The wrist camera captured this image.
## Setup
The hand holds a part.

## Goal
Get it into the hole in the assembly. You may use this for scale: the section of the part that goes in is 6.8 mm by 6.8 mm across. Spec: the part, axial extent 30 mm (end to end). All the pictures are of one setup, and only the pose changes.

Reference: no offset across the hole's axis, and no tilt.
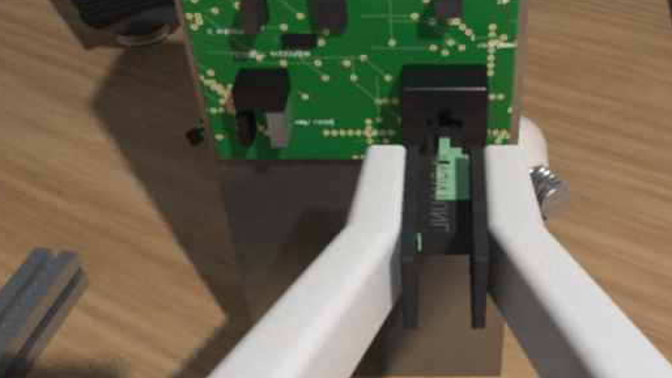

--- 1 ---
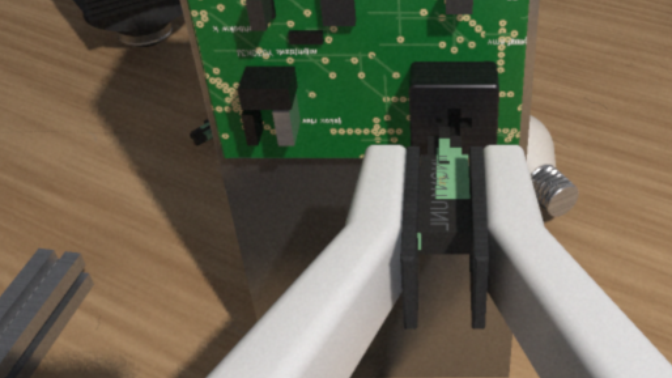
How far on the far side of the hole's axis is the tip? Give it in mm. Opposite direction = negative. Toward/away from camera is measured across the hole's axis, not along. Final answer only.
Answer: 1.9
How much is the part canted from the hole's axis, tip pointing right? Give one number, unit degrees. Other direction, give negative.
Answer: -0.1
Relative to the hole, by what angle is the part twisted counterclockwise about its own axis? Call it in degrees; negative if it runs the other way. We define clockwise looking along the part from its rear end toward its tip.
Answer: -0.2
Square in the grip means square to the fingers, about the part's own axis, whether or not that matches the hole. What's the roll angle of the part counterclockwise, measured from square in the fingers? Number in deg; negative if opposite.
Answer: 0.0
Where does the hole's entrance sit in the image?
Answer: (454, 123)
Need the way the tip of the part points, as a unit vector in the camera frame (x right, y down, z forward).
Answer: [0.00, -0.63, 0.77]

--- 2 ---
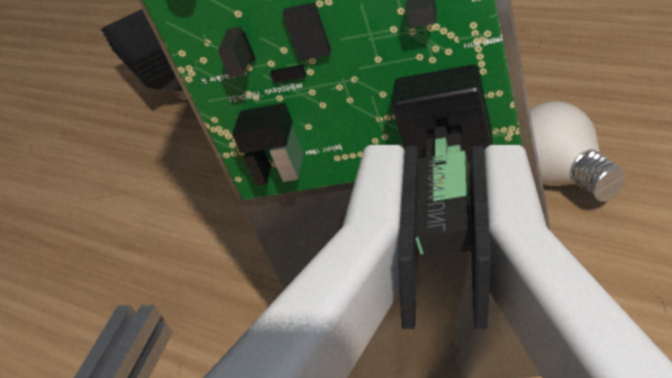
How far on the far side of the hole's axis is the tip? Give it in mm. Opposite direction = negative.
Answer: 0.2
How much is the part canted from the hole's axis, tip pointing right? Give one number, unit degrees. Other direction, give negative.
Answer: -0.3
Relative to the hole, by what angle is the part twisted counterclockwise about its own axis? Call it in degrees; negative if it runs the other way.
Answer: 0.0
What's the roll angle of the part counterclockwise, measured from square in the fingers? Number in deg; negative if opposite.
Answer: 12.0
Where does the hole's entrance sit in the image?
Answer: (444, 132)
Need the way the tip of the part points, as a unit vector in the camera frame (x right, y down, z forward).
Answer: [0.00, -0.64, 0.77]
